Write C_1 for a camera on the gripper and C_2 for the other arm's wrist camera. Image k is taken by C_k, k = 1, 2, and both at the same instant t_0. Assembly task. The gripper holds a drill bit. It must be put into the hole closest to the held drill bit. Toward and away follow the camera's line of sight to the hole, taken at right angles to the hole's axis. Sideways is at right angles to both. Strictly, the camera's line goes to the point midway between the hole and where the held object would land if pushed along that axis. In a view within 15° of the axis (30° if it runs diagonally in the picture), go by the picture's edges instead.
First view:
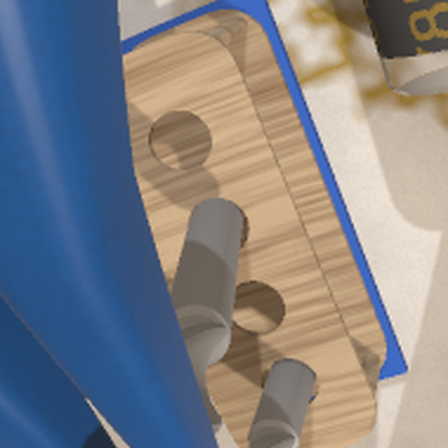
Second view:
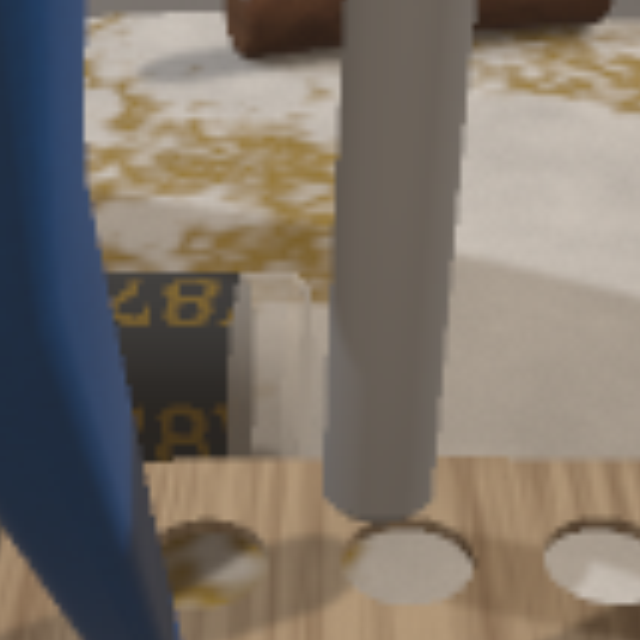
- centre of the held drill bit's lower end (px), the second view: [377, 501]
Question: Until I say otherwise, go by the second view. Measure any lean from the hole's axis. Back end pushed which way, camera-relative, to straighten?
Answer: Toward the camera.
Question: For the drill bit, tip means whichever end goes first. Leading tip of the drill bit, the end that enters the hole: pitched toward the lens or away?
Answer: Toward the lens
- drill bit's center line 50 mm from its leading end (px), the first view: [198, 321]
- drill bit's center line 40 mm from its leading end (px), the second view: [401, 127]
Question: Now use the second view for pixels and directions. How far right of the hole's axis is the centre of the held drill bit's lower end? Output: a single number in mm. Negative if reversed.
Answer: -3
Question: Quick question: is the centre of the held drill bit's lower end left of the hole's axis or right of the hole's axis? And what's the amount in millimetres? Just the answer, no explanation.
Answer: left, 3 mm
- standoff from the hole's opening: 6 mm
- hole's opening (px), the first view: [218, 227]
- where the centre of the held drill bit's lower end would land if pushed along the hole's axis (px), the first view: [223, 211]
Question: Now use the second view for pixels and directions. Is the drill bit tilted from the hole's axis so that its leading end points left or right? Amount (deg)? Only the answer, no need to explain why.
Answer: left, 2°
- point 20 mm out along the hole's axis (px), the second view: [413, 405]
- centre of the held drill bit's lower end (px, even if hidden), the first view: [216, 220]
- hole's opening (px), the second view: [407, 559]
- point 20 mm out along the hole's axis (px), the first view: [195, 263]
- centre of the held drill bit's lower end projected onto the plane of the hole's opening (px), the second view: [376, 543]
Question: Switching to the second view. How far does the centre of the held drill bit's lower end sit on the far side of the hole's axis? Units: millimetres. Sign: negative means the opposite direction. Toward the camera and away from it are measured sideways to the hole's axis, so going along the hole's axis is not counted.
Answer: 2
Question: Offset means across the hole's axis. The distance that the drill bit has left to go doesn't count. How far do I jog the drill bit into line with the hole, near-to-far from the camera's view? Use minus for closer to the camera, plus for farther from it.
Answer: -2 mm
